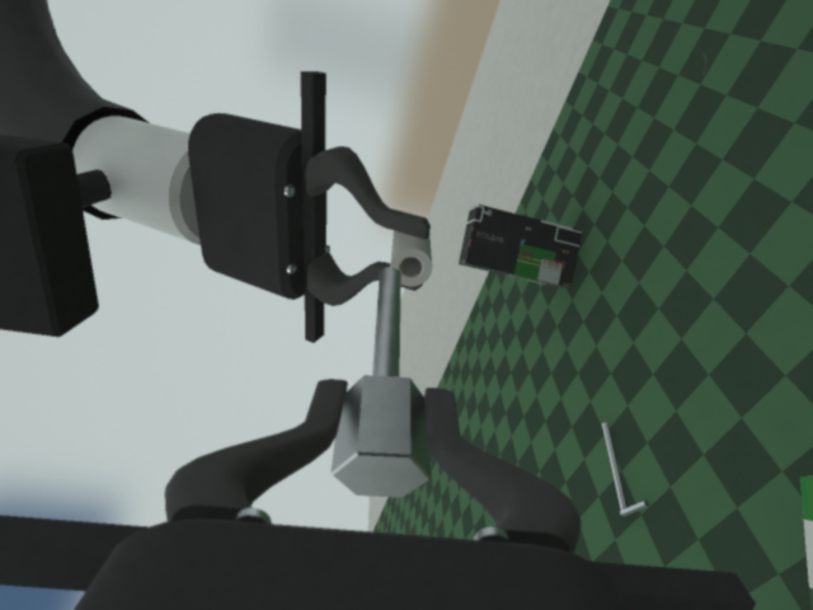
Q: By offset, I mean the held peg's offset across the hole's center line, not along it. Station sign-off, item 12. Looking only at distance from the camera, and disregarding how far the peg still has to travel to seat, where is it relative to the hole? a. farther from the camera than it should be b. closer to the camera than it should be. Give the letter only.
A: b
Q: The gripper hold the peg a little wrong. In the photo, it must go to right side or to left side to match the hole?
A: Right side
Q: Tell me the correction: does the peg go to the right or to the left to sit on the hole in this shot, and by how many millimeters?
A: To the right, 7.3 millimeters
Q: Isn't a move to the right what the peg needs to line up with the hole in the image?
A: Yes
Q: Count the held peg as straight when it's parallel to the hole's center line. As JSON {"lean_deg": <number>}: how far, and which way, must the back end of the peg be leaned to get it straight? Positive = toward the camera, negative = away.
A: {"lean_deg": 12.6}
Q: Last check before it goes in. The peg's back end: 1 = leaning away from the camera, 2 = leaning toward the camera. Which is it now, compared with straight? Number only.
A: 1
